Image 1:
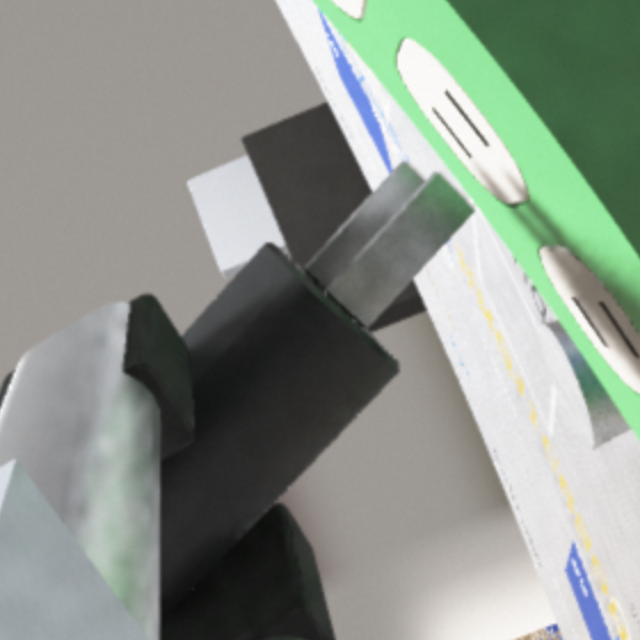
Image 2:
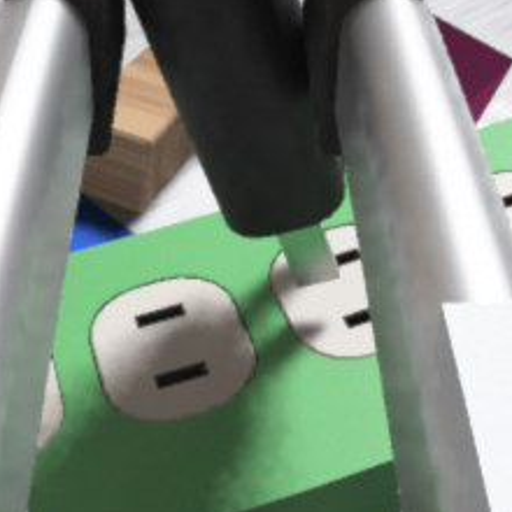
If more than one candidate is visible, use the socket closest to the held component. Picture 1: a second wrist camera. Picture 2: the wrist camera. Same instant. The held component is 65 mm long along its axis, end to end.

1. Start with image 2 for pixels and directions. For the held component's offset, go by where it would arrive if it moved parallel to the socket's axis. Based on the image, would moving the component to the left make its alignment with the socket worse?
Yes
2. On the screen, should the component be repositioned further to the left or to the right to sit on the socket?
It should be repositioned further to the right.
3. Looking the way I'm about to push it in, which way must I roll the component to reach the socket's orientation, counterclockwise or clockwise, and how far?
Counterclockwise, 16.0°.
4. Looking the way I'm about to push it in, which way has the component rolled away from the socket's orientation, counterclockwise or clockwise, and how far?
Clockwise, 16.0°.
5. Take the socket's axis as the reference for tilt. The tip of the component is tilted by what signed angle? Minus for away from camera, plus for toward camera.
-2.8°
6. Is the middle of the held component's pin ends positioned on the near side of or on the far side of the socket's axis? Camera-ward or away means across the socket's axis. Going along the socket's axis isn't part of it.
far side
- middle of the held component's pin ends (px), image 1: (439, 182)
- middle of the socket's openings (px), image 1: (459, 126)
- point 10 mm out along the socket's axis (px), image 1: (390, 177)
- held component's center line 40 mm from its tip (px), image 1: (214, 426)
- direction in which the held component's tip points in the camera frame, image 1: [0.66, -0.71, -0.26]
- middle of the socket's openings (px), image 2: (352, 286)
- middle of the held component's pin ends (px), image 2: (315, 250)
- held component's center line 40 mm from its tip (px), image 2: (236, 37)
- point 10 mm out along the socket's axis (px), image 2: (348, 238)
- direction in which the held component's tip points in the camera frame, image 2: [0.30, 0.81, 0.49]
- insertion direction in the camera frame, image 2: [0.14, 0.87, 0.47]
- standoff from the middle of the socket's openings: 5 mm
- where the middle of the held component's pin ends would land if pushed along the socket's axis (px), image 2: (318, 274)
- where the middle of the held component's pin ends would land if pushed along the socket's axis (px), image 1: (473, 156)
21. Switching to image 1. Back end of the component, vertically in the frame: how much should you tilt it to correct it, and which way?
9.9°, up
